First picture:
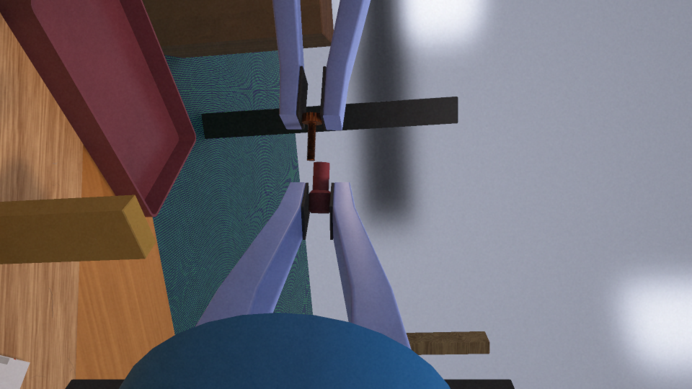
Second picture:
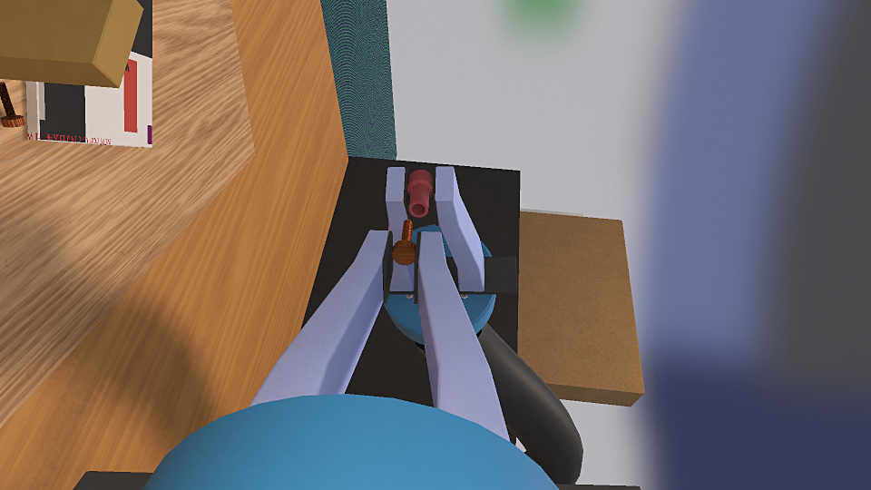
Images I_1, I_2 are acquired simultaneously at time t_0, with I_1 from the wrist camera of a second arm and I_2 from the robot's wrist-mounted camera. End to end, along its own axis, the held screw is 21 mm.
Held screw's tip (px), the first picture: [310, 160]
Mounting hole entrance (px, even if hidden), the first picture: [321, 162]
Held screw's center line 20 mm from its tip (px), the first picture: [312, 117]
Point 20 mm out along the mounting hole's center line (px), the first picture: [323, 121]
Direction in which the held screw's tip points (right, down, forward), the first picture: [-0.03, 1.00, -0.05]
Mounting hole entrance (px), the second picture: [418, 209]
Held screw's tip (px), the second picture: [408, 223]
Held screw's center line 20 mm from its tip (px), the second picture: [404, 253]
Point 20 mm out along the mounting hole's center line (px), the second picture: [416, 239]
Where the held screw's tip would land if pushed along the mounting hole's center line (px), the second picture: [408, 223]
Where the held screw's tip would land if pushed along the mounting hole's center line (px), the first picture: [310, 160]
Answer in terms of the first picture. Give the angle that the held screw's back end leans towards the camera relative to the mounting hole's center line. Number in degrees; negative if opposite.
0
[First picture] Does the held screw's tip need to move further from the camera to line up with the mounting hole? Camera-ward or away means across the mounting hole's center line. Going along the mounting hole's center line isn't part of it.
Yes
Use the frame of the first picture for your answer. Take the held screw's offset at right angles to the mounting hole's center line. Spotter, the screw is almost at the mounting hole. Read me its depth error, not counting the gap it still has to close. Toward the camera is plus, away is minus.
+6.0 mm
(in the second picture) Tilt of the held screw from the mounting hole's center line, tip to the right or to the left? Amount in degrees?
0°
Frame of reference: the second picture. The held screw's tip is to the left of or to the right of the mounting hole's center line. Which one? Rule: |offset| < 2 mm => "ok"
Left
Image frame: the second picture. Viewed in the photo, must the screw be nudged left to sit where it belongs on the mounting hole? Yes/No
No
